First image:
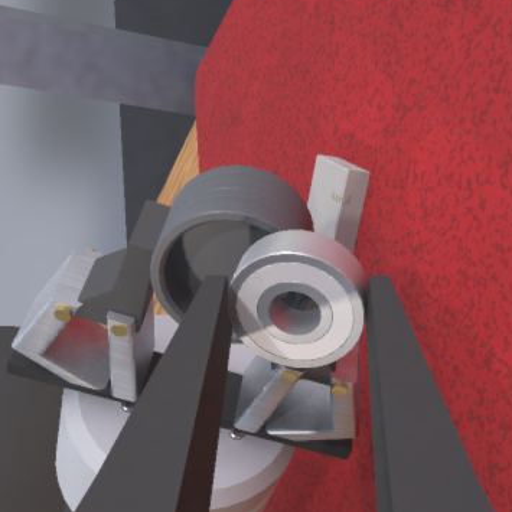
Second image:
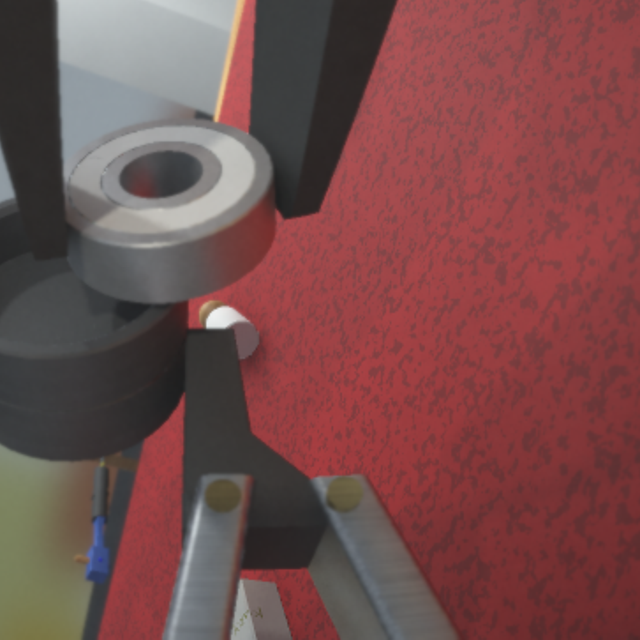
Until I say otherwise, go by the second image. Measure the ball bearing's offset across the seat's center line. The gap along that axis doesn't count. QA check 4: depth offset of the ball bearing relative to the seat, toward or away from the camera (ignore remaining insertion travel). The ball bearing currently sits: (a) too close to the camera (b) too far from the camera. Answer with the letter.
b

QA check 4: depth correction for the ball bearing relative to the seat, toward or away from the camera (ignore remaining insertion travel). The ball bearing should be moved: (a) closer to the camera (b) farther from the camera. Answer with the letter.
a

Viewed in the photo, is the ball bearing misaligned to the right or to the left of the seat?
Right

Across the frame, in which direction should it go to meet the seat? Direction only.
left

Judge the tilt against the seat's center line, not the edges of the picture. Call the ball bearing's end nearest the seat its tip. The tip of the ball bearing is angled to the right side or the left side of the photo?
It is angled to the right side.

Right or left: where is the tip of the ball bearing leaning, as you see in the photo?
right

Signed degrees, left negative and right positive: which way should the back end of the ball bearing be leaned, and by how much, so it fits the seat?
+7°
